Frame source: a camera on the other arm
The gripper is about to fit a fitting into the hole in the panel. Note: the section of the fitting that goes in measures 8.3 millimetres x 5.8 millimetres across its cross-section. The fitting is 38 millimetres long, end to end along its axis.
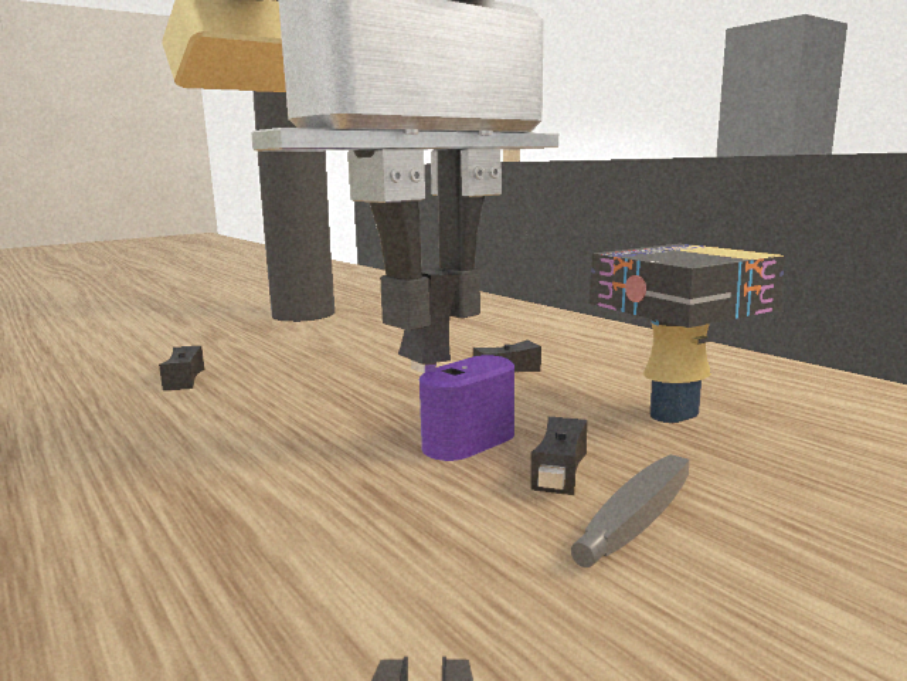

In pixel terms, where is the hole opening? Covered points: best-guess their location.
(453, 371)
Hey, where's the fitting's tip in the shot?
(422, 370)
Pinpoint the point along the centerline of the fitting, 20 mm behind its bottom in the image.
(427, 319)
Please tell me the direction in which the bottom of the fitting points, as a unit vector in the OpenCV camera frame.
[-0.10, 0.97, 0.20]
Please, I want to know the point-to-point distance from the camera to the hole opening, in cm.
25.6 cm
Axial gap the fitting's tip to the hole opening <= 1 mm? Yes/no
yes
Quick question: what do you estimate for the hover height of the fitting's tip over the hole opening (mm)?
1
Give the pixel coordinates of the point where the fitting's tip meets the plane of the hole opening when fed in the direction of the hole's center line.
(423, 372)
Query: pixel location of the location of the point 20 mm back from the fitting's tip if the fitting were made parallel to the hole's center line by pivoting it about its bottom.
(421, 320)
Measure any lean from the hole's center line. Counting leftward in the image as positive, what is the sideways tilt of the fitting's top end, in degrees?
-7.4°
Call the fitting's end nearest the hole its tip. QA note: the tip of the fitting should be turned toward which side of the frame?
Right
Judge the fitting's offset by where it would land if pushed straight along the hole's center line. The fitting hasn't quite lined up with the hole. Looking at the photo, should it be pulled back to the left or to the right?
It should be pulled back to the right.
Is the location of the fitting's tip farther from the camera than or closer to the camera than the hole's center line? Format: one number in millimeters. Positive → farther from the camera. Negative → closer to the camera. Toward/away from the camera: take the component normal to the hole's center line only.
1
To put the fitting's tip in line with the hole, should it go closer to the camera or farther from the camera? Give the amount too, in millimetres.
1 mm closer
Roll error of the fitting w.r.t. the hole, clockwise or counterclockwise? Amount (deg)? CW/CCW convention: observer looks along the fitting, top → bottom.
Can't tell exactly from this view: probably between 17.0° clockwise and 15.0° counterclockwise. I'd look again from closer, or from another side.
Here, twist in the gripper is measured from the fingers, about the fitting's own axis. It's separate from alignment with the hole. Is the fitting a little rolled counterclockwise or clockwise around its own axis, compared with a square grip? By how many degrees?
Can't tell exactly from this view: somewhere between 4.0° clockwise and 27.0° counterclockwise. I'd look again from closer, or from another side.
